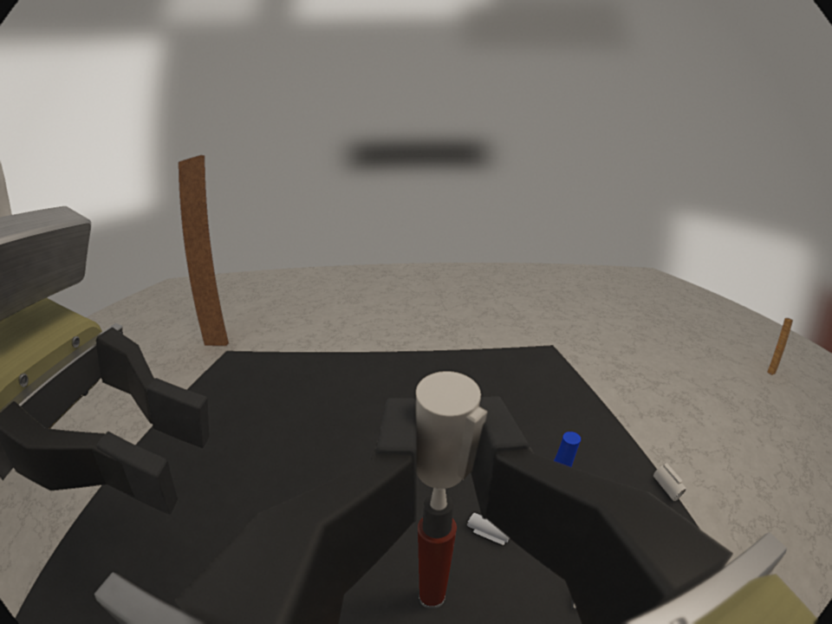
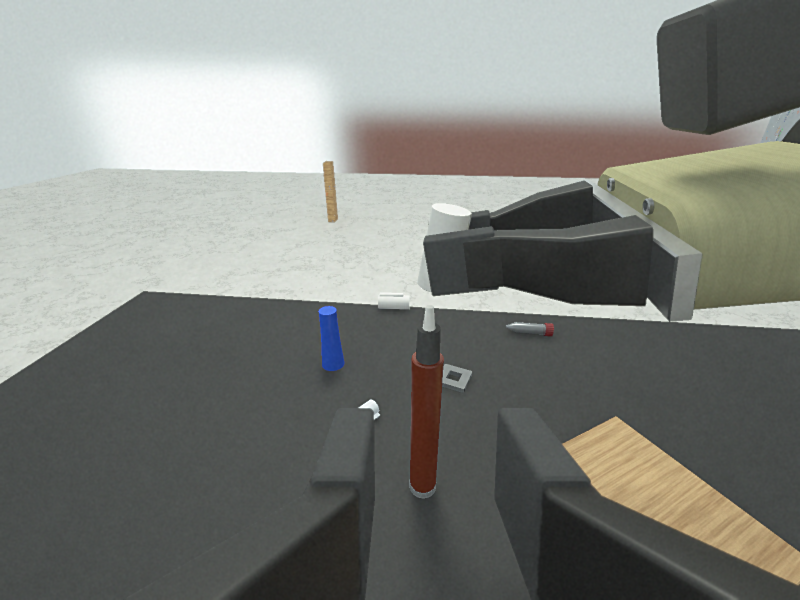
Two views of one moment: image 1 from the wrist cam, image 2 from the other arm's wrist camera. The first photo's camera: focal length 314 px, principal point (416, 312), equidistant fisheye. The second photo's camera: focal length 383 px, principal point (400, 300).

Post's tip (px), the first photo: (439, 485)
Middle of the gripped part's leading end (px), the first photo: (440, 468)
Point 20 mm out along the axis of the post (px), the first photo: (441, 442)
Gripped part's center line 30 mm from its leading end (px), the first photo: (447, 399)
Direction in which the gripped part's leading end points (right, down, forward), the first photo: [0.00, 0.88, 0.48]
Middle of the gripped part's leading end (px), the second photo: (434, 285)
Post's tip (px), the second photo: (429, 306)
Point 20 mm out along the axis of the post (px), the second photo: (431, 263)
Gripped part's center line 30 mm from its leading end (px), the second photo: (449, 215)
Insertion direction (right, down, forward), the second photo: [0.00, 0.88, 0.48]
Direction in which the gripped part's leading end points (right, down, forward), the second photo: [-0.15, 0.86, 0.48]
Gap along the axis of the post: 10.3 mm
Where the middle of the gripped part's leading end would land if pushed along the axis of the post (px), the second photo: (433, 306)
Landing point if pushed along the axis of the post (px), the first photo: (439, 489)
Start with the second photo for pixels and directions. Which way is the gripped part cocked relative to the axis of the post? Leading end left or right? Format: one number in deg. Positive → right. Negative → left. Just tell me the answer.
-8.9
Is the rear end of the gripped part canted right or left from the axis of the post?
Right
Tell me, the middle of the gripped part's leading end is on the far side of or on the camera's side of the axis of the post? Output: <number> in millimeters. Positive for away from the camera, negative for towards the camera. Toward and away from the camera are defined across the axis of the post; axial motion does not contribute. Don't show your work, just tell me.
-0.1
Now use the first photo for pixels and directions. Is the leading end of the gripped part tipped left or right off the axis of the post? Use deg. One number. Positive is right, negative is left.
-1.8
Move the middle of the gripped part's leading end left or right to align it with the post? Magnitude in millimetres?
Left, 0.1 mm
